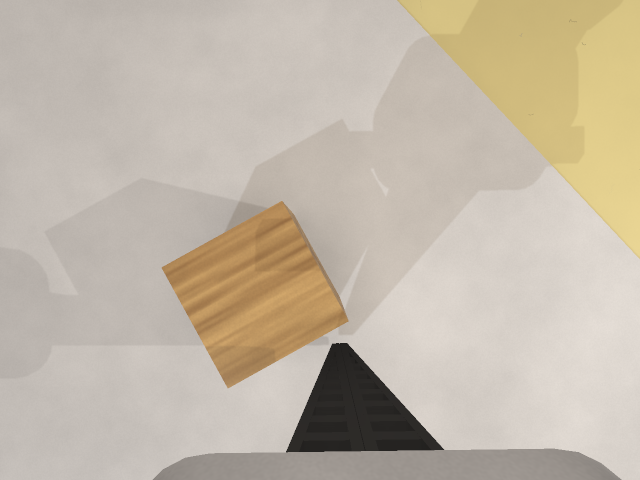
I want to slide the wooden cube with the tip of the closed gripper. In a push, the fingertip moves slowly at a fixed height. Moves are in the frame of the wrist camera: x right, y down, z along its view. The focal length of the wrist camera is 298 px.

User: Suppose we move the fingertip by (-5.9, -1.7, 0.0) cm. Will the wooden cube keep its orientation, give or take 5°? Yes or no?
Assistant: No

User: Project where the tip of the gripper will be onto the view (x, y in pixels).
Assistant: (228, 315)

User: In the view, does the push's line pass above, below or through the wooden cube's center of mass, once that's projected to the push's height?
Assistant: Below it

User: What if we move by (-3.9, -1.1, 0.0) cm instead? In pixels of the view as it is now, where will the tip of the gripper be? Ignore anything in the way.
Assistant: (266, 326)

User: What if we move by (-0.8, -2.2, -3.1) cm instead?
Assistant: (325, 322)
